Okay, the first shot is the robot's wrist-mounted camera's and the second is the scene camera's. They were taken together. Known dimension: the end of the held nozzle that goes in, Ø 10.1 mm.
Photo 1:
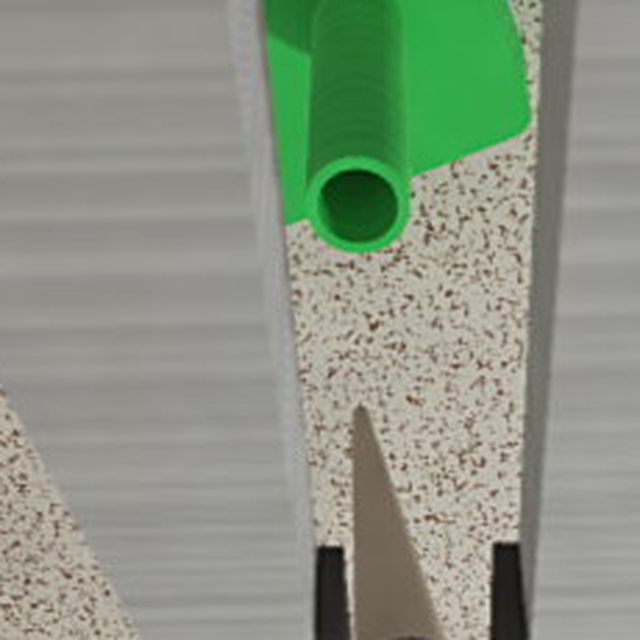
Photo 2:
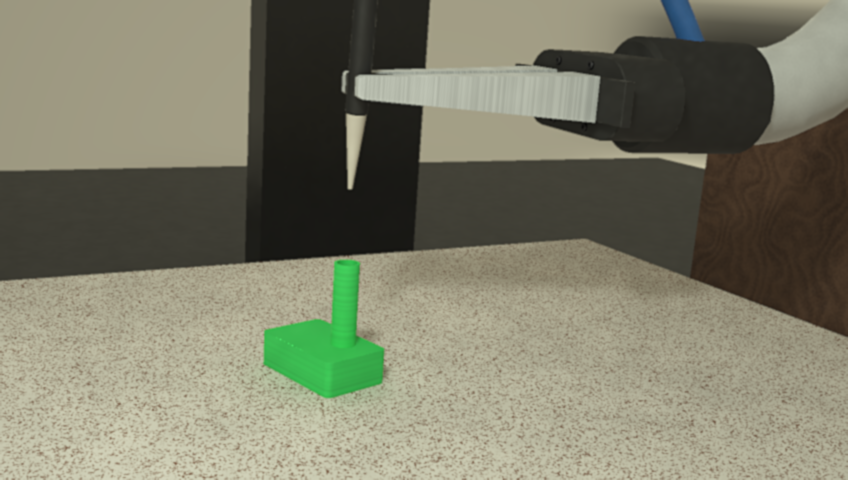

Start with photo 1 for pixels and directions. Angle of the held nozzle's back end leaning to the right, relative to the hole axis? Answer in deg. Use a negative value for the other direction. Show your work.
Tip at (360, 413)
30 mm back along its center line: (392, 602)
If it were straight, that would be at (359, 604)
The difference has a component of 33.3 px to the right
At about 9.61 px/mm, that's 33.3 / 9.61 = 3.5 mm
Its back end leans asin(3.5 / 30) = 7° that way, so its tip points to the left
Answer: +7
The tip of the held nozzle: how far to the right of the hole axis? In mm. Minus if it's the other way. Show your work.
Tip at (360, 413), hole at (357, 206)
Gap along the axis ≈ 40.2 mm
Pushed straight in, it lands at (361, 210)
Its miss has a component of 3.1 px to the right
Scale that way ≈ 7.63 px/mm
Offset = 3.1 / 7.63 = 0.4 mm
Answer: +0.4
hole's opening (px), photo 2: (347, 262)
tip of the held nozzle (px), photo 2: (350, 188)
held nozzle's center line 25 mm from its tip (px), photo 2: (354, 141)
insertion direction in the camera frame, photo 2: [-0.07, 0.97, 0.24]
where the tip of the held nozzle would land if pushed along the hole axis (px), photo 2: (346, 262)
